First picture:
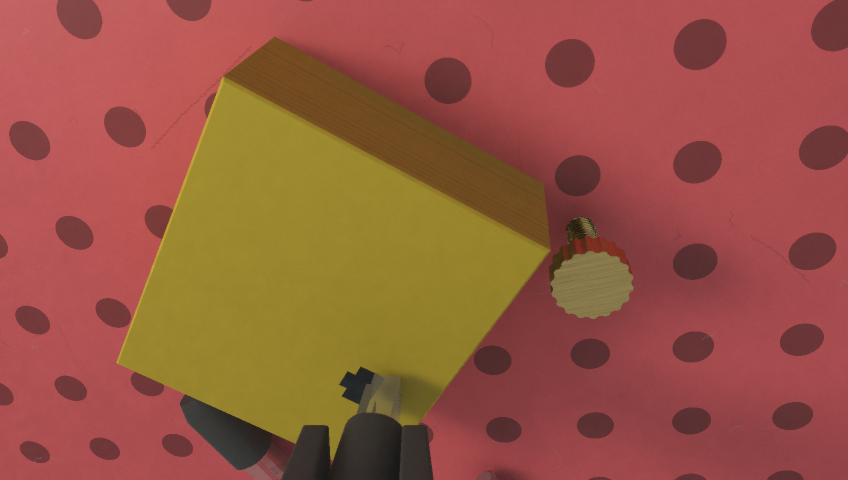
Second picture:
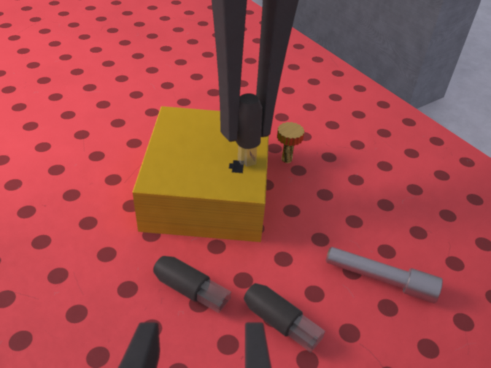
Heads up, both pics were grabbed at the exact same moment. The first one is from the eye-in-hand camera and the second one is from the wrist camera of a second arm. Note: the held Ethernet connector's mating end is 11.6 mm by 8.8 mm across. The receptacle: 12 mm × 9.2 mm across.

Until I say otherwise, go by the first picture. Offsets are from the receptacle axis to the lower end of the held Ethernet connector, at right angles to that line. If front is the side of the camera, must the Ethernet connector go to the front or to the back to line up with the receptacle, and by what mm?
To the back, 2.5 mm.
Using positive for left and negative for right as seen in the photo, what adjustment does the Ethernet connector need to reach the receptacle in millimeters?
+6.5 mm
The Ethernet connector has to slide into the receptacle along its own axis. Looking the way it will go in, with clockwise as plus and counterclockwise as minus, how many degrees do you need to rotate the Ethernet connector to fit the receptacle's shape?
+28.6°
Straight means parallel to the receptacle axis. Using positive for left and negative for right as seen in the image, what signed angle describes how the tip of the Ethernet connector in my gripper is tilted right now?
-2.2°
